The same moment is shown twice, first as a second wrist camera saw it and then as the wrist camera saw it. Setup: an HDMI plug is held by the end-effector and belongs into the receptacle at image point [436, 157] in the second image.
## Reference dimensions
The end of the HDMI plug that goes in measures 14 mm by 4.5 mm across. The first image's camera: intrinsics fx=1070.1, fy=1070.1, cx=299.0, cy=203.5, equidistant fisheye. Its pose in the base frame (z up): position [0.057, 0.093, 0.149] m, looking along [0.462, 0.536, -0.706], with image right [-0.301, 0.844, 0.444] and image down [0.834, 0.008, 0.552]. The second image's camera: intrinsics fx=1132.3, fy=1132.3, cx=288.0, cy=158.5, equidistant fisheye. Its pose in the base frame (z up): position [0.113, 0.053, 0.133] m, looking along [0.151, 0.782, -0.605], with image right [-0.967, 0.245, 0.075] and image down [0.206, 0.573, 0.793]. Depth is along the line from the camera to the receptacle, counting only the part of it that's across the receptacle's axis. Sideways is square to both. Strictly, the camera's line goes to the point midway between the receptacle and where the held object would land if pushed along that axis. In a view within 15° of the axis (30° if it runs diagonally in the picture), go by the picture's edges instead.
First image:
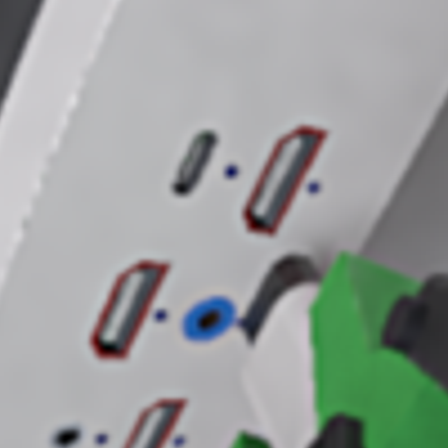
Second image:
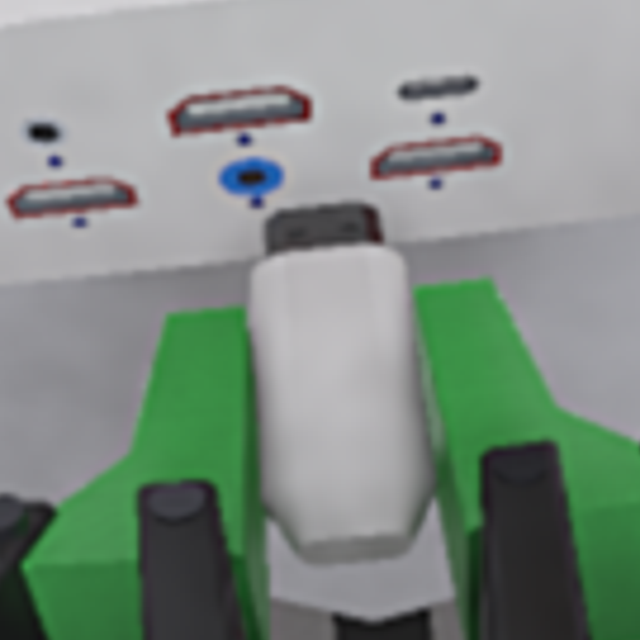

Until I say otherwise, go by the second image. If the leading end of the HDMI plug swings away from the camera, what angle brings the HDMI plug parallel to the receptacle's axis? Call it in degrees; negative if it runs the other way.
-6.6
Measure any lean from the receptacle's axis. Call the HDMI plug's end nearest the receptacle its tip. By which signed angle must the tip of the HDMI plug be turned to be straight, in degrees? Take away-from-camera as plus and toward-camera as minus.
-6.6°
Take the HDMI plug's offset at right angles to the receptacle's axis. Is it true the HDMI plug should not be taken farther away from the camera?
Yes
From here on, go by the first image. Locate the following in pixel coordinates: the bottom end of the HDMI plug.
(269, 294)
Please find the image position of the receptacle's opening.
(280, 180)
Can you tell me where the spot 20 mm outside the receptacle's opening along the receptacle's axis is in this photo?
(358, 277)
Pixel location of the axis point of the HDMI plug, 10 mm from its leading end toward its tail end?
(296, 344)
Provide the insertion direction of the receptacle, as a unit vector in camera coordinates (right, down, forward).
[-0.44, -0.55, 0.71]
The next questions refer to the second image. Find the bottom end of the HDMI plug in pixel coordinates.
(321, 215)
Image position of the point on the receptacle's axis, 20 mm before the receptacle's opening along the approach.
(463, 301)
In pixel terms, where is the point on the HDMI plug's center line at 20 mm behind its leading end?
(335, 354)
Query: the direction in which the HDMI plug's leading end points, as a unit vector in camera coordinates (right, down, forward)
[-0.06, -0.72, 0.69]
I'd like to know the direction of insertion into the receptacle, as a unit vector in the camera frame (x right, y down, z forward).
[-0.07, -0.79, 0.60]
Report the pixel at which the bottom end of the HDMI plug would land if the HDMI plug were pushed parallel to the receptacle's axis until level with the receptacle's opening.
(318, 188)
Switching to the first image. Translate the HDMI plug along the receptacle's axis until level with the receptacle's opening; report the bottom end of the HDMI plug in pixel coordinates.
(256, 276)
